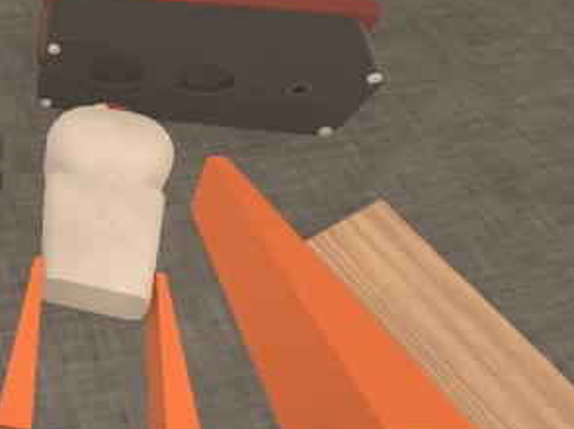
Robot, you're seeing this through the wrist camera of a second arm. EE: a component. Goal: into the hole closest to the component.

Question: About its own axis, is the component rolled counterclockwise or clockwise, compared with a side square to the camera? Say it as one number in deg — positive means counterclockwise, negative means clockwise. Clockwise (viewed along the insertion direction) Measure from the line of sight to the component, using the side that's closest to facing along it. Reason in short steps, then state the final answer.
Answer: Across its leading end, its midline runs from (81, 114) to (137, 123)
Square to the camera, that would run from (81, 116) to (137, 121)
So it's rolled about 7° clockwise
So: -7
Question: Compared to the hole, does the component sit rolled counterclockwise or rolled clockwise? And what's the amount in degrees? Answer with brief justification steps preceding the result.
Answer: Across its leading end, its midline runs from (81, 114) to (137, 123)
Matched to the hole, that would run from (81, 114) to (137, 123)
So it's rolled about 0°
So: 0°
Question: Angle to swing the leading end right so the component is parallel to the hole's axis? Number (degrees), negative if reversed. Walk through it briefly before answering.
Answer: Leading end at (109, 118)
50 mm back along its center line: (100, 213)
If it were straight, that would be at (108, 220)
The difference has a component of 7.6 px left
At about 2.61 px/mm, that's 7.6 / 2.61 = 2.9 mm
Its back end leans asin(2.9 / 50) = 3° that way, so its leading end points right
So: -3
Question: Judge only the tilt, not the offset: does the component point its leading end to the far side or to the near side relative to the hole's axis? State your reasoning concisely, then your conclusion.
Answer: Leading end at (109, 118)
50 mm back along its center line: (100, 213)
If it were straight, that would be at (108, 220)
The difference has a component of 6.5 px to the near side
At about 1.09 px/mm, that's 6.5 / 1.09 = 6.0 mm
Its back end leans asin(6.0 / 50) = 7° that way, so its leading end points to the far side
So: Far side
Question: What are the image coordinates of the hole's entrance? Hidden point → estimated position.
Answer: (114, 72)
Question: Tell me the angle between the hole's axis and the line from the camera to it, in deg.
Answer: 50°
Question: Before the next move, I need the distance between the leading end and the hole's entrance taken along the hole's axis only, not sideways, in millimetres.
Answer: 26.6 mm
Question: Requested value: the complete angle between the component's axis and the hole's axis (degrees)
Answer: 8°
